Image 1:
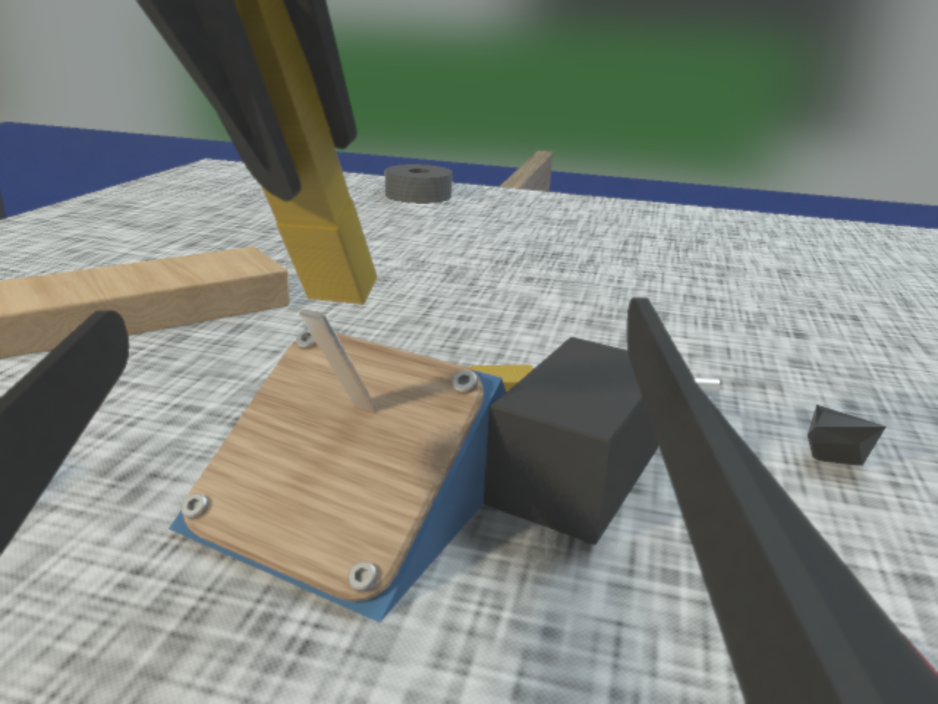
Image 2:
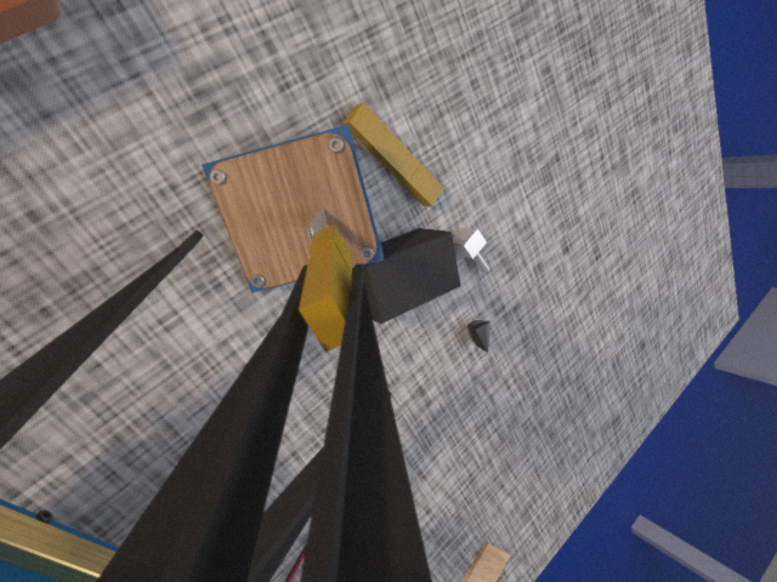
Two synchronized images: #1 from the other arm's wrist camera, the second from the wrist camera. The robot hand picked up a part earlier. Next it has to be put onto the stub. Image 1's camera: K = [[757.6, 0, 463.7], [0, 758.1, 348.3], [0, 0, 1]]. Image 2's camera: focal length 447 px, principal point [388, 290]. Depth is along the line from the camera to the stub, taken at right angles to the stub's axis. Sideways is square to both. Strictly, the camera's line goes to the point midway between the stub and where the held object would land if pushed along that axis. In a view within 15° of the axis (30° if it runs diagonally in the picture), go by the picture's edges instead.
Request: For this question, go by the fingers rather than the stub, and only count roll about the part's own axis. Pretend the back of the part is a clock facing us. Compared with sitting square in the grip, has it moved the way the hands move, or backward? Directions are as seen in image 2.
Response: It has moved backward, 23°.

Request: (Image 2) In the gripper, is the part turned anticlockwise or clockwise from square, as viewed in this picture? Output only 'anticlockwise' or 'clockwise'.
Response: anticlockwise

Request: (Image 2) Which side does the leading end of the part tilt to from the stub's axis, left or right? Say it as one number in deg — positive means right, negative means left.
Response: -5

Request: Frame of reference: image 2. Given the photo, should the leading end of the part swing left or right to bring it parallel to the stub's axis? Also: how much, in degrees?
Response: 5 degrees right

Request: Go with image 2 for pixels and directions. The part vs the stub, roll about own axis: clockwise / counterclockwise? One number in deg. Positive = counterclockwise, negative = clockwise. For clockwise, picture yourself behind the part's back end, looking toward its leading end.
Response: 11

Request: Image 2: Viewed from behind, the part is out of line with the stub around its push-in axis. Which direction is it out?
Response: Counterclockwise
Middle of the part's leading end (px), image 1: [342, 287]
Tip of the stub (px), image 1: [311, 313]
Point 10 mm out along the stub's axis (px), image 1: [293, 282]
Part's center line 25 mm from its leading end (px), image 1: [308, 195]
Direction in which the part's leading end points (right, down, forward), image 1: [0.14, 0.64, 0.76]
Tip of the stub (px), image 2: [311, 235]
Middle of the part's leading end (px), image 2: [332, 244]
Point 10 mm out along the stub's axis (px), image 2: [306, 241]
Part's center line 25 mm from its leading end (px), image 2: [330, 267]
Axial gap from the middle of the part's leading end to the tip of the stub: 2 mm
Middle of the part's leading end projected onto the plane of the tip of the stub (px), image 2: [332, 243]
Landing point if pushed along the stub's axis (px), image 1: [346, 294]
